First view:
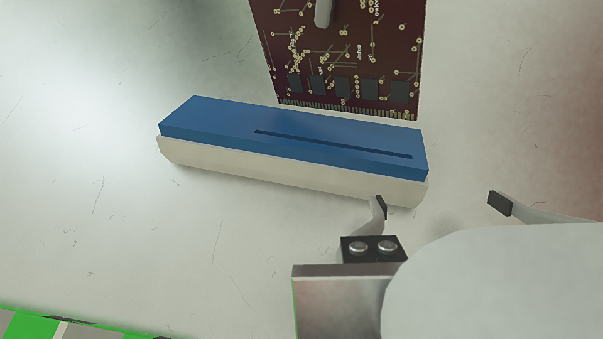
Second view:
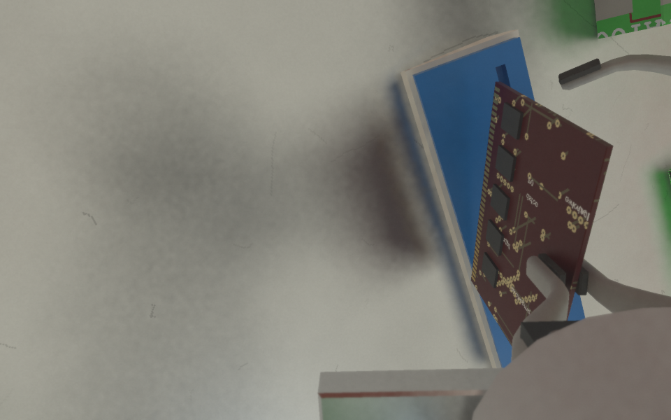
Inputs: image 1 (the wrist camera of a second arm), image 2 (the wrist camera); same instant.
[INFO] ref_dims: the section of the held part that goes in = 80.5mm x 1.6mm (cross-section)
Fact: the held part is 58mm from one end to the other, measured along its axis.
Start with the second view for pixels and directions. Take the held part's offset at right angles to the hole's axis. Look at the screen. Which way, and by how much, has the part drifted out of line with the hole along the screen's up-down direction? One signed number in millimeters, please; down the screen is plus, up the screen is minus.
+5.2 mm

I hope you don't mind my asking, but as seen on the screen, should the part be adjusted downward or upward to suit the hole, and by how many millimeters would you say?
Upward, 5.2 mm

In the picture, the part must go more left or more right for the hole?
More right

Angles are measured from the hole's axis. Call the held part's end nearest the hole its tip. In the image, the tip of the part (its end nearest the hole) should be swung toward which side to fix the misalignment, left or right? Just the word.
right

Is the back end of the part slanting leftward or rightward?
It slants rightward.

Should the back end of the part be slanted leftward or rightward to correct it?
It should be slanted leftward.

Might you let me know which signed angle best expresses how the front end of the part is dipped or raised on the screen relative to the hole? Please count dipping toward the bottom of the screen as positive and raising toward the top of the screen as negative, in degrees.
-10°

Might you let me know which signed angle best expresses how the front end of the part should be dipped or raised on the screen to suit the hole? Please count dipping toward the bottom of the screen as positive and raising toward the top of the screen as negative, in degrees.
+10°

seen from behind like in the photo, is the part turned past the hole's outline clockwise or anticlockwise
clockwise
